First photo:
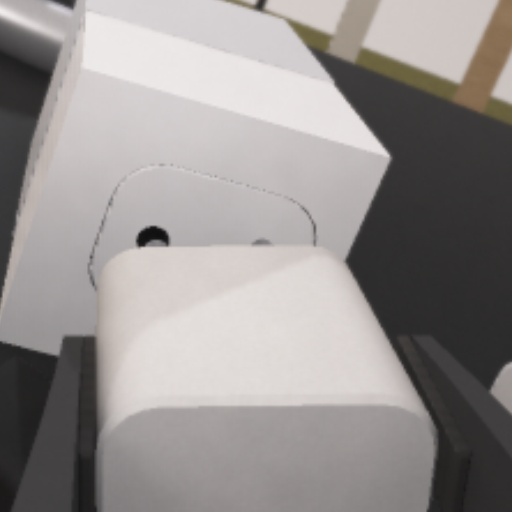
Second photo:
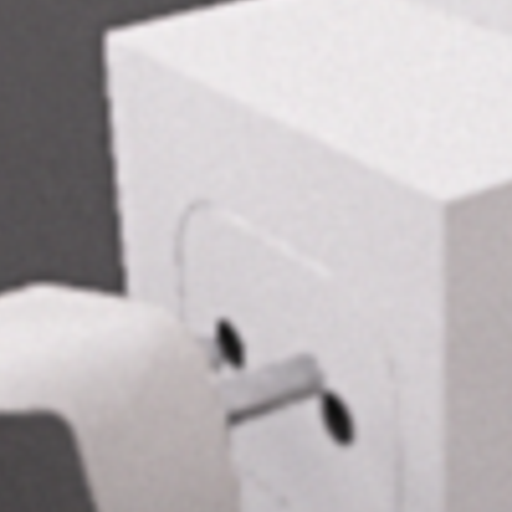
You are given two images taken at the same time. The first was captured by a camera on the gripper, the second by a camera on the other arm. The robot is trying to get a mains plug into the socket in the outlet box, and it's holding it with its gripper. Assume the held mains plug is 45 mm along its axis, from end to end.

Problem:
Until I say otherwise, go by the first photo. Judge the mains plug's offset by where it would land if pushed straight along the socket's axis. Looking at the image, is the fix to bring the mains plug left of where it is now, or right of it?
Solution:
The fix is to bring it left.
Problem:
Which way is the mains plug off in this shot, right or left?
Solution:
It's off to the right.
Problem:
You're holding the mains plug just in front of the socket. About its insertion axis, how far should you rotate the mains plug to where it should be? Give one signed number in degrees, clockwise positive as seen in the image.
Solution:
+17°
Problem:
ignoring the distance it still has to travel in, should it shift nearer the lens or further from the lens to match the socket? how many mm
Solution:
further from the lens, 2.5 mm
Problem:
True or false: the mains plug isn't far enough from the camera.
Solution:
True
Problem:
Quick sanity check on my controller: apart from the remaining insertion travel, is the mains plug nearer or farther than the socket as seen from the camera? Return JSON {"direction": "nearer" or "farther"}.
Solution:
{"direction": "nearer"}
